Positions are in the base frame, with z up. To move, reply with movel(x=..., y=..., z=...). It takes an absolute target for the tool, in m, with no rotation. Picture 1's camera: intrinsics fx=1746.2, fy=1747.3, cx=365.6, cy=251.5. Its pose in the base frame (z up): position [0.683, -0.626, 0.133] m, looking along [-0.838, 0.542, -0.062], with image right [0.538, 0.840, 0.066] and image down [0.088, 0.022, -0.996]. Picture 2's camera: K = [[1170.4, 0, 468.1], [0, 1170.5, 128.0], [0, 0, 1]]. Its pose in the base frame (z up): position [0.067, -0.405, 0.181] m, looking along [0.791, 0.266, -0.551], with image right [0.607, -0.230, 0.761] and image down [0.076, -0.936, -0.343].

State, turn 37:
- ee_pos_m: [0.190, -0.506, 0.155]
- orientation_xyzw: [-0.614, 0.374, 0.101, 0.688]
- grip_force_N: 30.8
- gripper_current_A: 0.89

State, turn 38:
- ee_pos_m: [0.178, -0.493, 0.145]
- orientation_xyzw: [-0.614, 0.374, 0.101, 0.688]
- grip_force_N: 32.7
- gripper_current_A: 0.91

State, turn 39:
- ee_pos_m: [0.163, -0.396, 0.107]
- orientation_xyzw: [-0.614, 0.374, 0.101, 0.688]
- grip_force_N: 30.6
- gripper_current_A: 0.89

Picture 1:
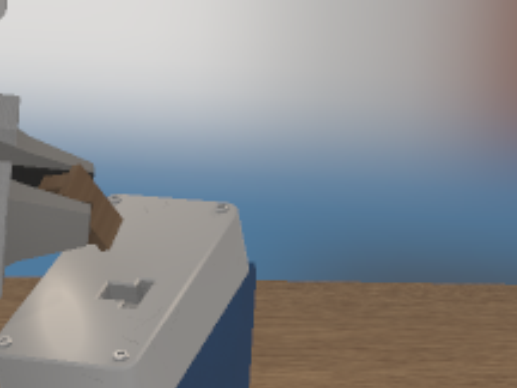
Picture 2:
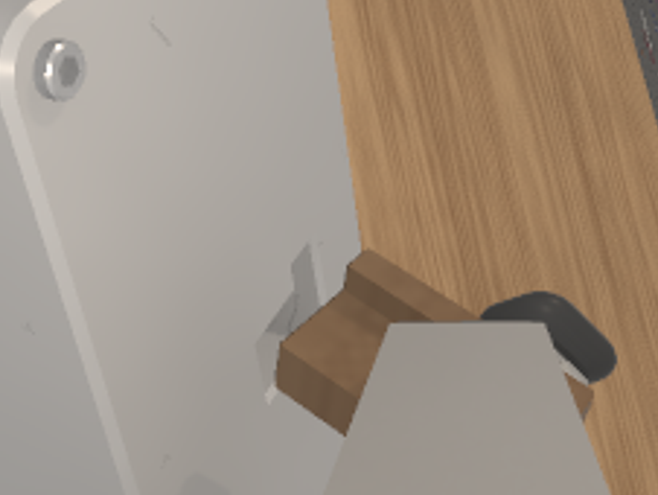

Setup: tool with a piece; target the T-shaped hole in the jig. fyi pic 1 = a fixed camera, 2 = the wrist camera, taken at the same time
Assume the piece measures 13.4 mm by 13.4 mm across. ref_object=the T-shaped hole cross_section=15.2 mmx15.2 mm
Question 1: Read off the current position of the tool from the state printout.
[0.163, -0.396, 0.107]
